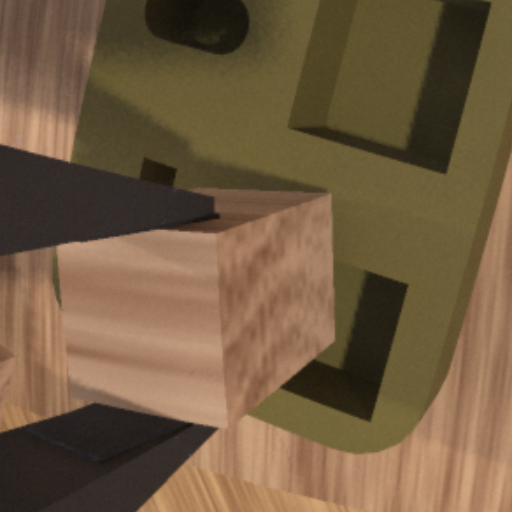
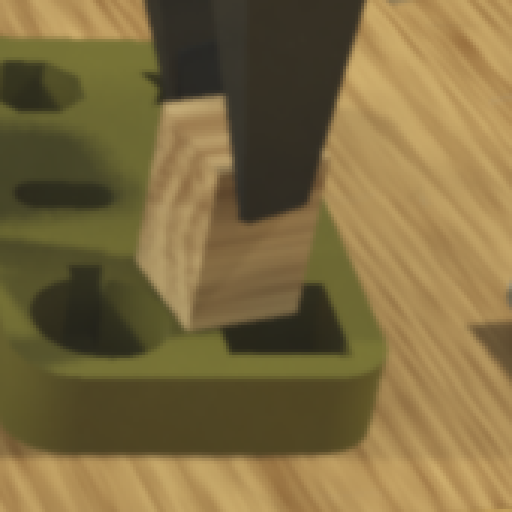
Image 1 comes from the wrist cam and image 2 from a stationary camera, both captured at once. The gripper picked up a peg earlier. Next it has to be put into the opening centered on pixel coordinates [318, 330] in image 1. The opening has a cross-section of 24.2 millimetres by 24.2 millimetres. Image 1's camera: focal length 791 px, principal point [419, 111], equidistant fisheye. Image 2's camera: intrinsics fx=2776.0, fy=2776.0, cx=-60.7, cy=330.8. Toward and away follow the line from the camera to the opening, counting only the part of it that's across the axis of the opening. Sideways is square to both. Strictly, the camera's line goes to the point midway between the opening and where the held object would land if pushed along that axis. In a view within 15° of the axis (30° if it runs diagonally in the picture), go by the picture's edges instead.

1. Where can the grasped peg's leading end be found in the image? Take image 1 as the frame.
[264, 263]

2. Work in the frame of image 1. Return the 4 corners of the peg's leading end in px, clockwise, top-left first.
[198, 187], [331, 193], [335, 340], [204, 325]

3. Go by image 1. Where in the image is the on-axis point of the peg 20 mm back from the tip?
[202, 292]

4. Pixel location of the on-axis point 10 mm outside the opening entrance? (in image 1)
[294, 347]

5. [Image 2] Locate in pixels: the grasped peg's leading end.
[215, 286]

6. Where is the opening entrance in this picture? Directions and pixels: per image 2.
[277, 318]

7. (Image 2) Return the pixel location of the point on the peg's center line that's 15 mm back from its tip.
[227, 223]

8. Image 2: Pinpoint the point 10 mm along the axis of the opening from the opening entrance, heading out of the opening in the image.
[286, 275]

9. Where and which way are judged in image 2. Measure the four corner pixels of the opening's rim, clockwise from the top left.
[203, 282], [323, 283], [353, 356], [229, 355]

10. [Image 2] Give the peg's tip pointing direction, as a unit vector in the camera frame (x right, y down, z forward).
[-0.10, 0.79, 0.61]

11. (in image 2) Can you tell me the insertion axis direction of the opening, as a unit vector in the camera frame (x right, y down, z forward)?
[-0.10, 0.82, 0.57]

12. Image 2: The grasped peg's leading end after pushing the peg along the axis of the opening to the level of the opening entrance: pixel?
[213, 294]

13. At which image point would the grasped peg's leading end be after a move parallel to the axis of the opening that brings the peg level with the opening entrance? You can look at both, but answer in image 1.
[269, 261]

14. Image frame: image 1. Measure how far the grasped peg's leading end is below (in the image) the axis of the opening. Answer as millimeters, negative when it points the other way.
-13.5

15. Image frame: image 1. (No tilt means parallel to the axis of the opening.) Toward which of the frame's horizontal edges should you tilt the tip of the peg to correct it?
Toward the bottom edge

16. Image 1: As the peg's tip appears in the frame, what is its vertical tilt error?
Tip tilted up

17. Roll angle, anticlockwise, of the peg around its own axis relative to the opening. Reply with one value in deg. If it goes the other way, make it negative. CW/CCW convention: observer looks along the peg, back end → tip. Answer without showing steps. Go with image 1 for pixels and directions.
15

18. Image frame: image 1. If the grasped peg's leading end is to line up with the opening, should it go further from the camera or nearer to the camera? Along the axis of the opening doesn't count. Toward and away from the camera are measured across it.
nearer

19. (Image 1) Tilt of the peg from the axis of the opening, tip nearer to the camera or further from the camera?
nearer

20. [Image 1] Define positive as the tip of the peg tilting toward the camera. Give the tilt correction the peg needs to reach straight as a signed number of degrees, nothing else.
-2
